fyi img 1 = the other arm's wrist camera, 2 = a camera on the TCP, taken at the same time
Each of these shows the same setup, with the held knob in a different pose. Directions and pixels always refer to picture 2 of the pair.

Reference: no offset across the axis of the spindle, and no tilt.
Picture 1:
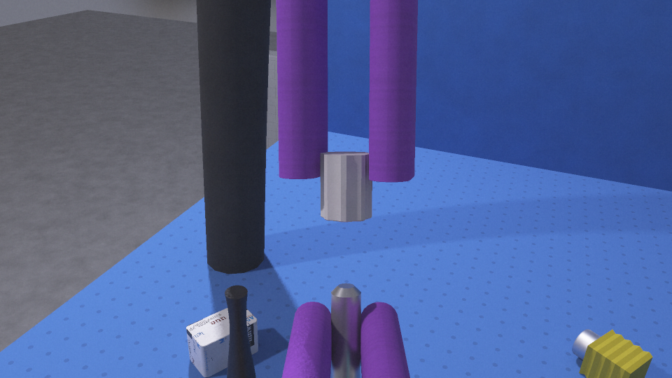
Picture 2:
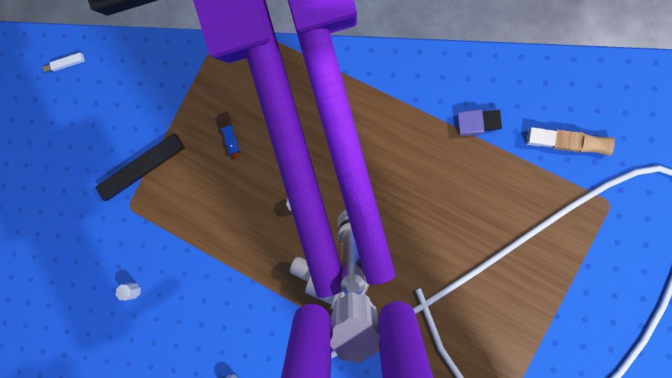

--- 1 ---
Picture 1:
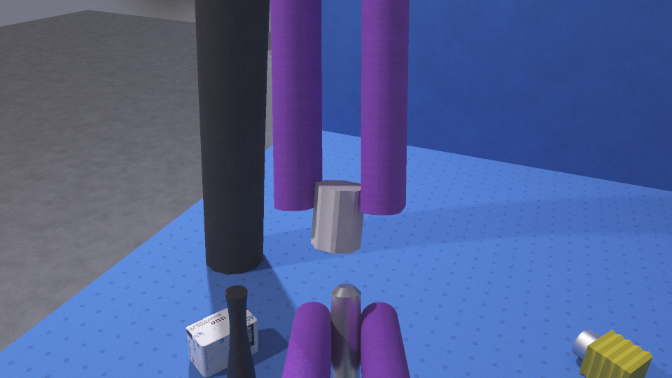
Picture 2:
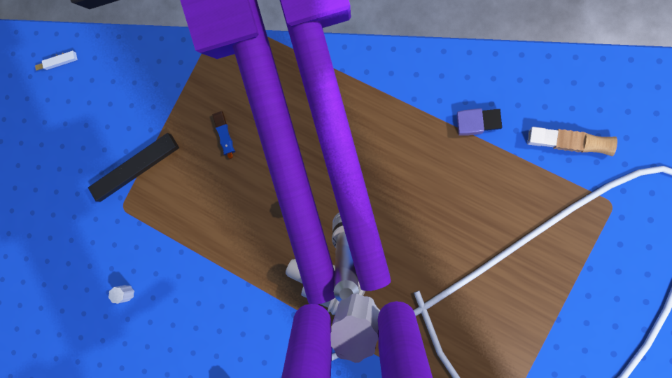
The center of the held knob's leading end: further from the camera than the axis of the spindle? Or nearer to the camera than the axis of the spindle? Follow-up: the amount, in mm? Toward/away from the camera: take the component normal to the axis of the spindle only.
2.3 mm further
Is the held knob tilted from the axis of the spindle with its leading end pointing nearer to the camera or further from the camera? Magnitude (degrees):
3 deg further
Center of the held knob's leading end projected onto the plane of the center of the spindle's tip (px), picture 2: (357, 300)

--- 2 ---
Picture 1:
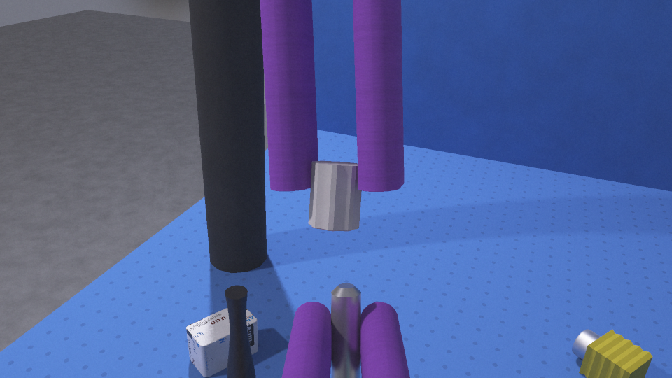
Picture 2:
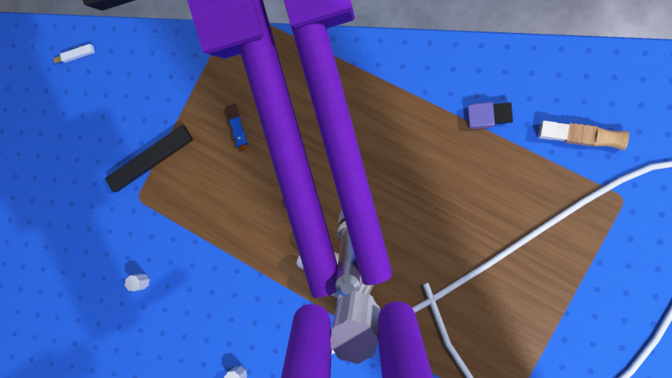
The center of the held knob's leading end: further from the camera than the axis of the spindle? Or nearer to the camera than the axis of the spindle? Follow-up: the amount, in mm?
0.2 mm nearer
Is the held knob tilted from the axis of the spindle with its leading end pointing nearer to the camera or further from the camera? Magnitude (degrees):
2 deg nearer
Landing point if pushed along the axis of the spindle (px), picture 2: (358, 288)

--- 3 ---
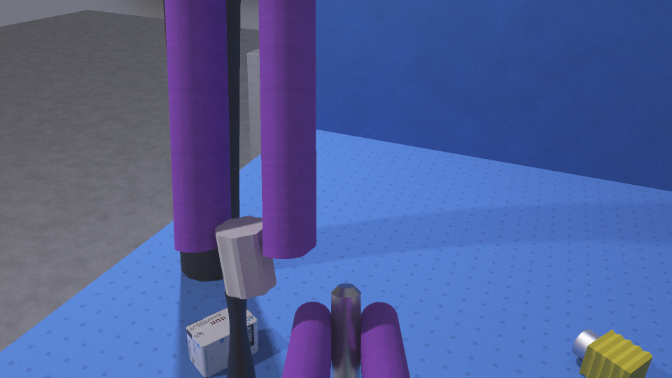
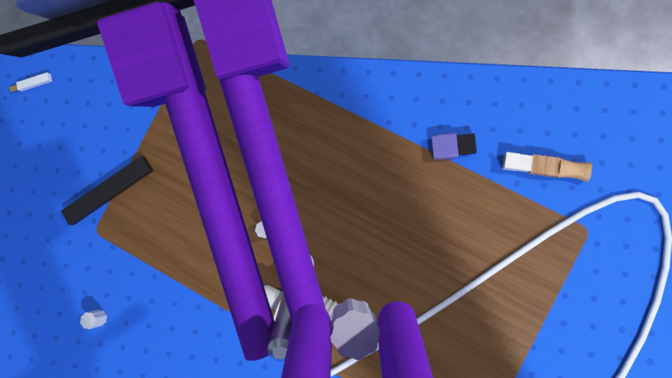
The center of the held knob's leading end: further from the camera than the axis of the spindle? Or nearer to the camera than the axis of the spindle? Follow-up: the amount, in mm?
15.2 mm nearer
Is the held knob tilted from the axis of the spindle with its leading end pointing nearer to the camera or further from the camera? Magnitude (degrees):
13 deg further
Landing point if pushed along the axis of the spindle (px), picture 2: (352, 318)

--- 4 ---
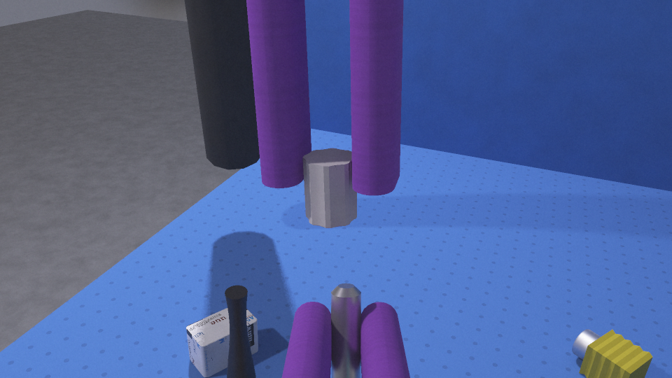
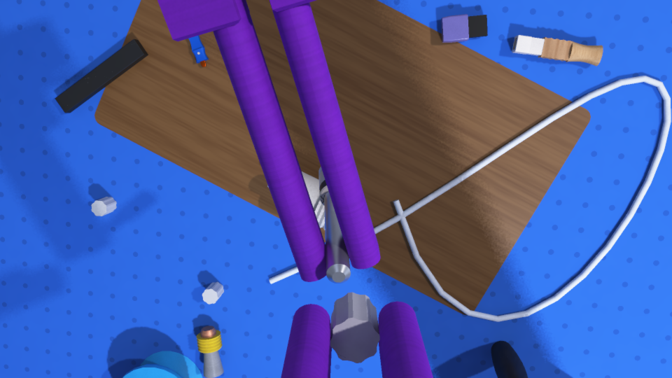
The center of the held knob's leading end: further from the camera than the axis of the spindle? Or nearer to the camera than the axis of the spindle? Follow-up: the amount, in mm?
0.6 mm nearer
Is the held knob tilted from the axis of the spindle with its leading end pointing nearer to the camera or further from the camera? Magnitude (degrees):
15 deg further
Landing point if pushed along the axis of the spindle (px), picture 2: (350, 274)
